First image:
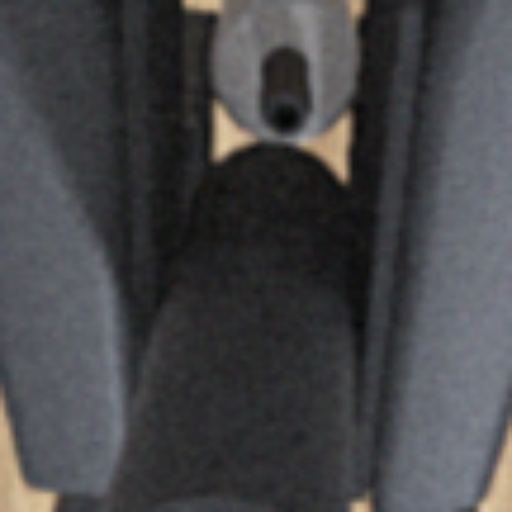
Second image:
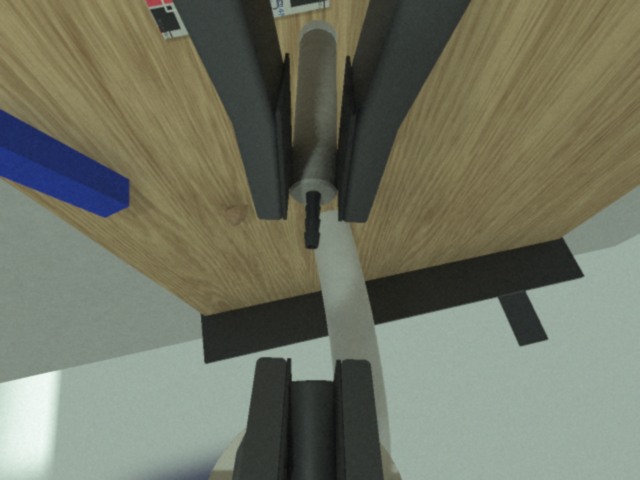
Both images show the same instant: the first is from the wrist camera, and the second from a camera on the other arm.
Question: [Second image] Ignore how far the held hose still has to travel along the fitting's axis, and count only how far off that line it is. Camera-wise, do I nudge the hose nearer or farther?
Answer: nearer
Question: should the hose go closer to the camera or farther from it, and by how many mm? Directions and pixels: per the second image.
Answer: closer to the camera, 1 mm
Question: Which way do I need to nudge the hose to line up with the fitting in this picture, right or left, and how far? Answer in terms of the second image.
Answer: Left, 1 mm
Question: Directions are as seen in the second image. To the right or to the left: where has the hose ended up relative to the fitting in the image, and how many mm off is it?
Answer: To the right, 1 mm
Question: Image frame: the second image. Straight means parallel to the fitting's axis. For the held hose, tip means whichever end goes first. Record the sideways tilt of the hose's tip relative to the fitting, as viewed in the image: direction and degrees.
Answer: Left, 2°
